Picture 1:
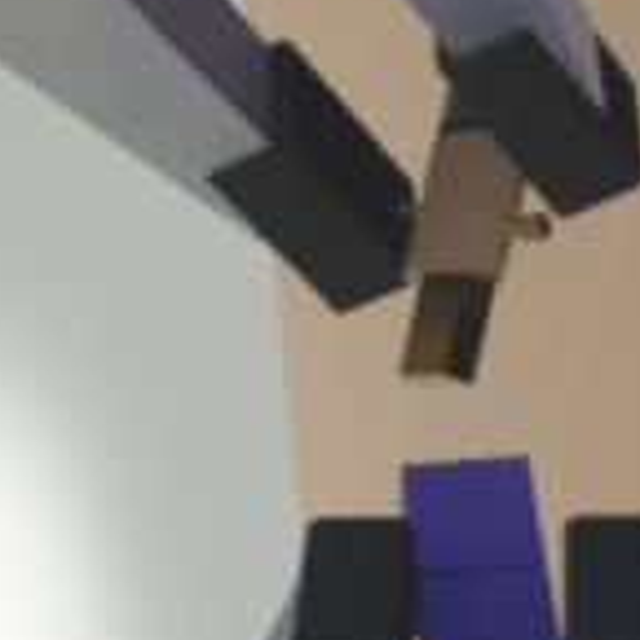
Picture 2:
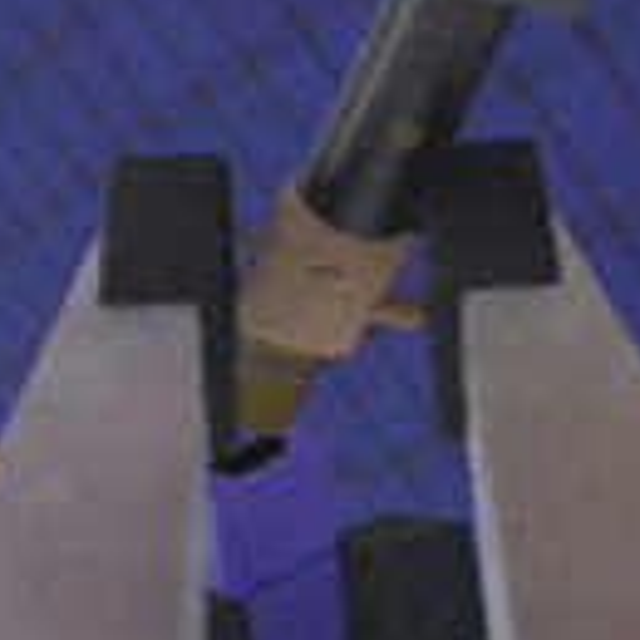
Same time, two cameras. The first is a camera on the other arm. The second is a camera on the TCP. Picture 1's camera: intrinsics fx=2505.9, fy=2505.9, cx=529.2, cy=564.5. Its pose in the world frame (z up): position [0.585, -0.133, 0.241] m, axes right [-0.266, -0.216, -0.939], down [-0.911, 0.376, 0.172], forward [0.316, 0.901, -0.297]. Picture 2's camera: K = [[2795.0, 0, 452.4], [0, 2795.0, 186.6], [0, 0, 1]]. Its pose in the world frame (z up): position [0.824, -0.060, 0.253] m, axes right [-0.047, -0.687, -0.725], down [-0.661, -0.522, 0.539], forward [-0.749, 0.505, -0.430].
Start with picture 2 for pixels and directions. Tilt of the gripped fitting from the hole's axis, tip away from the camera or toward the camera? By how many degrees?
away, 5°

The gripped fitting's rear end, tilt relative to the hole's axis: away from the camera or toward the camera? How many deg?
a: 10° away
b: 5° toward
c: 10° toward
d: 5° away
b

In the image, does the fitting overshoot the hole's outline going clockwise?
Yes.

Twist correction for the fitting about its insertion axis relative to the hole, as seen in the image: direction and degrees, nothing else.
counterclockwise 35°

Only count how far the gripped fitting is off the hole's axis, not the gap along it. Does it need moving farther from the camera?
Yes.

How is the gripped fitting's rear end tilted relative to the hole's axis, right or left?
right

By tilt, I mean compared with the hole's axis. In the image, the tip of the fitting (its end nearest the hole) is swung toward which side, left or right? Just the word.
left

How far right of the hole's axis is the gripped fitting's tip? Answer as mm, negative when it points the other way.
0.1
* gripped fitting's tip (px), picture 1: [428, 380]
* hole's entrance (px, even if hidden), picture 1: [462, 478]
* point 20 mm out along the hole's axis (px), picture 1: [430, 277]
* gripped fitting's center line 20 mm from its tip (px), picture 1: [481, 154]
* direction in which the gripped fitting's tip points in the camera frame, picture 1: [-0.21, 0.94, -0.27]
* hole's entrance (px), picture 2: [251, 455]
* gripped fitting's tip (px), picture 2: [247, 417]
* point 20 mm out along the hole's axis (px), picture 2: [226, 240]
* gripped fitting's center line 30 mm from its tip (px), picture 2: [402, 102]
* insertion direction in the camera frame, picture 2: [0.04, 0.81, 0.58]
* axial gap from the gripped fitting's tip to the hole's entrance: 7.2 mm
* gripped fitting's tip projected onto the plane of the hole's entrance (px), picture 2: [256, 492]
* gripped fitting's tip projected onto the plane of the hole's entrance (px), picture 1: [440, 455]

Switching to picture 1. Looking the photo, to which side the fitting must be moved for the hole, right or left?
Right

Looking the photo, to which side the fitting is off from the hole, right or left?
Left

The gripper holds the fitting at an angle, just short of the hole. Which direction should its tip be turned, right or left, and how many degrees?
Right, 21 degrees

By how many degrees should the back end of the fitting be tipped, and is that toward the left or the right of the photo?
21°, toward the left.
